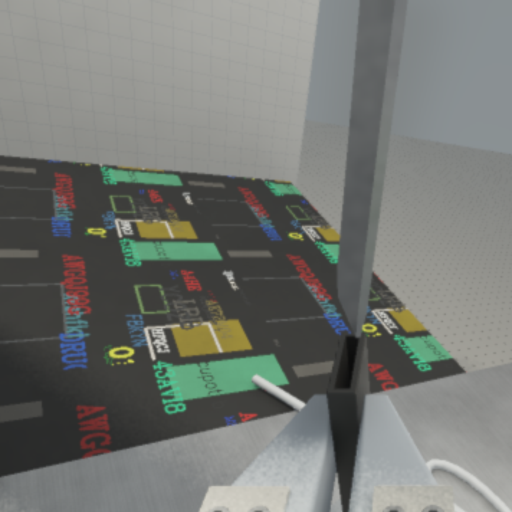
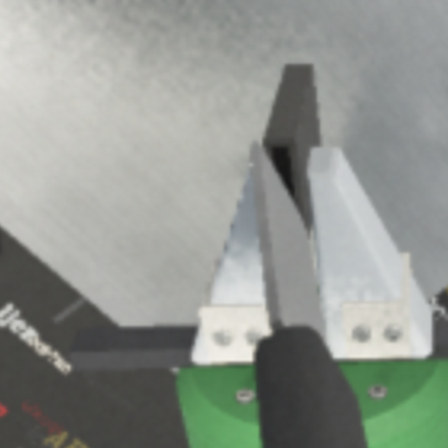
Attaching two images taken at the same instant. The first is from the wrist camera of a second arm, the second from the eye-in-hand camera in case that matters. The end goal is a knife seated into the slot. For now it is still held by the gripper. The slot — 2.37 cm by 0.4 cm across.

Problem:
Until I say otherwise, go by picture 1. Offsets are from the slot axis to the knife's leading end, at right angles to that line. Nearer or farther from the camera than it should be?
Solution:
farther
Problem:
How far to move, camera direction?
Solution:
8 mm toward the camera.
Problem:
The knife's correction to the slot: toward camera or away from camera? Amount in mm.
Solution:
Toward camera, 8 mm.
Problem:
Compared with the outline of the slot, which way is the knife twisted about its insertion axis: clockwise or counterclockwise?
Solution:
It's twisted counterclockwise.
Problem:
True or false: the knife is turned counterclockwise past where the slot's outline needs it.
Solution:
True
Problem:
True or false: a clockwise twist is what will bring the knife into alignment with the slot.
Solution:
True
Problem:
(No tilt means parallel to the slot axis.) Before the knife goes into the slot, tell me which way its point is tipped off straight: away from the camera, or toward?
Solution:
Away
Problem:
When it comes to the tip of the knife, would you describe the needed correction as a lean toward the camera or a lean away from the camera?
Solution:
Toward
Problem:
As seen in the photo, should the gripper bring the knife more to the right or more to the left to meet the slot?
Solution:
It should bring it more to the left.
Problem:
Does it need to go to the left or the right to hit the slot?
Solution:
left
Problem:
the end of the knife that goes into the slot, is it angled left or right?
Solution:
left
